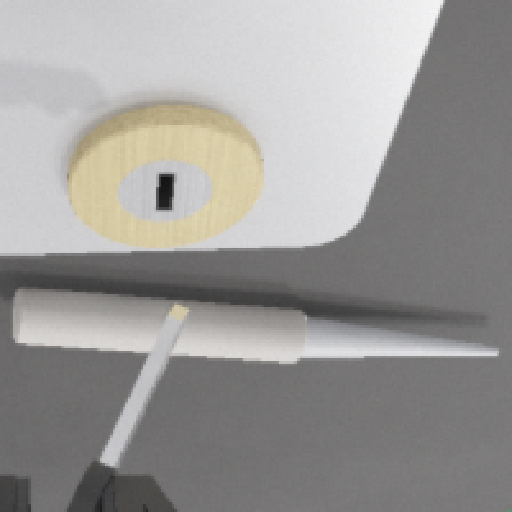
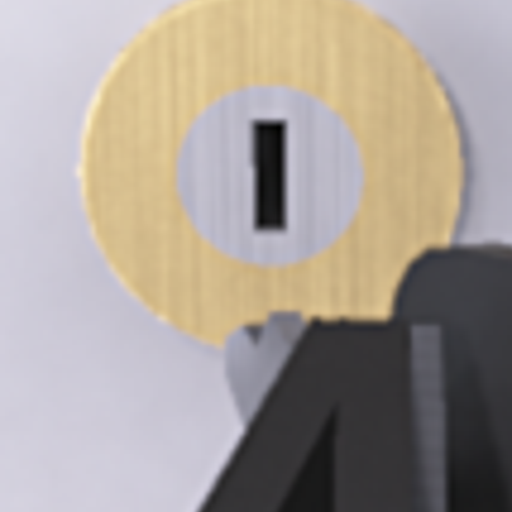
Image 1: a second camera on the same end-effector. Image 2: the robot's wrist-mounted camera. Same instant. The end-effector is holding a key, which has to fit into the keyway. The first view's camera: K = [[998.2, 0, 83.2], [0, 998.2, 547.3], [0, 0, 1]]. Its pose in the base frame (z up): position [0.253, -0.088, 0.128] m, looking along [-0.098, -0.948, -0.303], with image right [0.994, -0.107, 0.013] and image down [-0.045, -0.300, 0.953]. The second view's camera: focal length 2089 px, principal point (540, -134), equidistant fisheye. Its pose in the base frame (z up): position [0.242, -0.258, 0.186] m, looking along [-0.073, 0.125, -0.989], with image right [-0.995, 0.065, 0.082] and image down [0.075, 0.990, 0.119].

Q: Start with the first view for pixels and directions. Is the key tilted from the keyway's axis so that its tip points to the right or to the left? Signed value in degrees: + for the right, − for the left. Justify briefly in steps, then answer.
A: Tip at (181, 309)
20 mm back along its center line: (121, 438)
If it were straight, that would be at (188, 443)
The difference has a component of 67.0 px to the left
At about 7.48 px/mm, that's 67.0 / 7.48 = 9.0 mm
Its tail end leans asin(9.0 / 20) = 27° that way, so its tip points to the right
Answer: 27

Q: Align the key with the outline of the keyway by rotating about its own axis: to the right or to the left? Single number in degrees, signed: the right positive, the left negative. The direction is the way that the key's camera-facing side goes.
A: -3

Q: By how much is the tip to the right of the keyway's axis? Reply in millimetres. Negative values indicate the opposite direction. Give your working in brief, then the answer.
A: Tip at (181, 309), keyway at (165, 192)
Gap along the axis ≈ 23.8 mm
Pushed straight in, it lands at (174, 165)
Its miss has a component of 10.9 px to the right
Scale that way ≈ 6.78 px/mm
Offset = 10.9 / 6.78 = 1.6 mm
Answer: 1.6

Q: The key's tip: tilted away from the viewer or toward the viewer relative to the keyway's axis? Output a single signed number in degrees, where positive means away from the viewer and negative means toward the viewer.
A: -8

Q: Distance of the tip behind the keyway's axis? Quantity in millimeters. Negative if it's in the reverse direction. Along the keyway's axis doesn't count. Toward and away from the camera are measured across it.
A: -5.9

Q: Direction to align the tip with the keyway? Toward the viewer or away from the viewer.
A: away
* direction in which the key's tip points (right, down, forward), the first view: [0.42, -0.90, 0.10]
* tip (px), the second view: (239, 356)
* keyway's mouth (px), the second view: (269, 176)
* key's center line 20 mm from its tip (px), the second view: (370, 409)
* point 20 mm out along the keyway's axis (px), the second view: (256, 254)
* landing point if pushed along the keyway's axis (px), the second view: (256, 250)
